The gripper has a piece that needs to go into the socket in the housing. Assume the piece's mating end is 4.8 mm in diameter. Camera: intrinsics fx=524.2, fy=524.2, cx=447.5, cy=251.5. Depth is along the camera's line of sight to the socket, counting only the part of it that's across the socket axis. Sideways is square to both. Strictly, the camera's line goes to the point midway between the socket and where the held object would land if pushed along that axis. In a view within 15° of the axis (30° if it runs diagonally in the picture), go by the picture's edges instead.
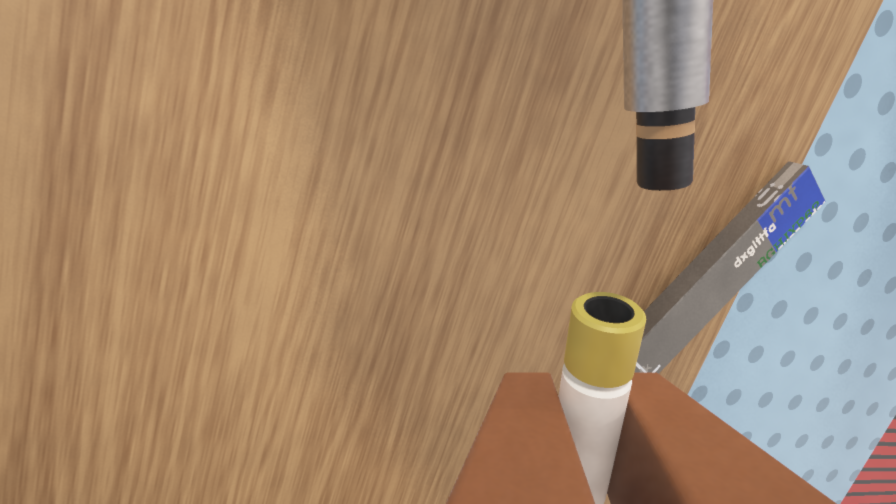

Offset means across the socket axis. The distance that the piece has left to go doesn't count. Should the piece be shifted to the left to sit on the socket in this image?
Yes
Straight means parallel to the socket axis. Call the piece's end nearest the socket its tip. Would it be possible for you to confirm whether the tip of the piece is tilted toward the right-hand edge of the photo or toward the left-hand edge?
It is tilted toward the right-hand edge.
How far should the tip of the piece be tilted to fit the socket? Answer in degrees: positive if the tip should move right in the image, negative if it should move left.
-10.3°
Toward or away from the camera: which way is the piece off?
Toward the camera
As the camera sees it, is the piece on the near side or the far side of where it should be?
the near side
